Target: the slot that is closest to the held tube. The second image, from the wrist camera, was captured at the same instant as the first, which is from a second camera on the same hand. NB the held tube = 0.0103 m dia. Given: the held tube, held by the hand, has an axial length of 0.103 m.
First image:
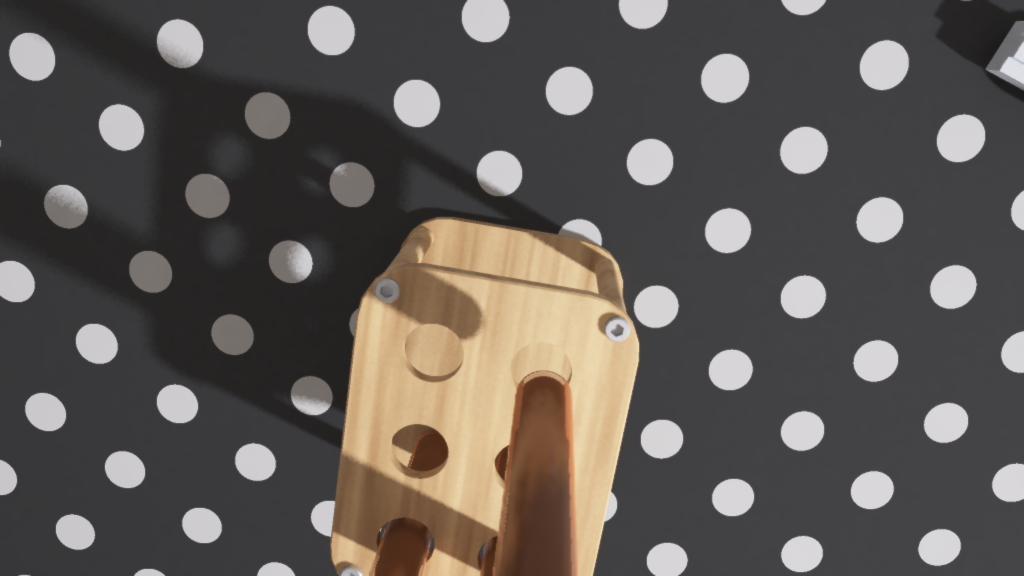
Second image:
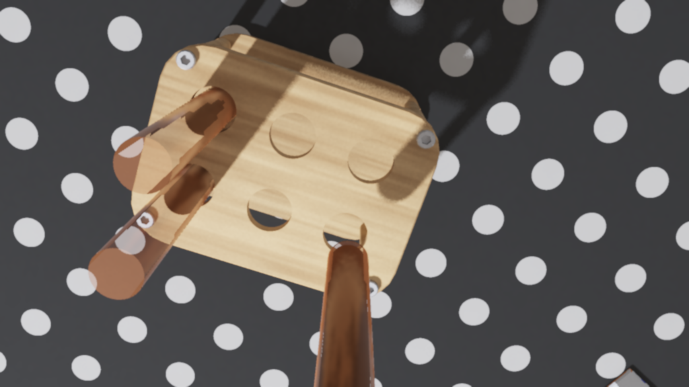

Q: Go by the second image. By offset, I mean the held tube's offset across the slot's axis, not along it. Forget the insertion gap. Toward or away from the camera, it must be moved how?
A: Toward the camera

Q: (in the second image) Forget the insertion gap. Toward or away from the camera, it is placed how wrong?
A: Too far away from the camera
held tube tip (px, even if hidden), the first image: (543, 394)
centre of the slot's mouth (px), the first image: (540, 371)
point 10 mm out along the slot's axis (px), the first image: (539, 390)
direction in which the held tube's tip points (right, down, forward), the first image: [0.04, -0.28, 0.96]
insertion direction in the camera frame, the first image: [0.04, -0.28, 0.96]
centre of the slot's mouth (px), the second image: (345, 234)
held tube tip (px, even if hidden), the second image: (348, 258)
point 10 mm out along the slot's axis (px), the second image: (344, 247)
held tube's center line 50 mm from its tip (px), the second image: (345, 368)
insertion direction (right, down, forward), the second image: [0.02, -0.29, 0.96]
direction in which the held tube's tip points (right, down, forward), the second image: [0.02, -0.29, 0.96]
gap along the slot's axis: 14.5 mm
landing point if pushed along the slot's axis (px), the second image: (348, 237)
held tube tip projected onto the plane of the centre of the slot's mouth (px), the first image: (545, 366)
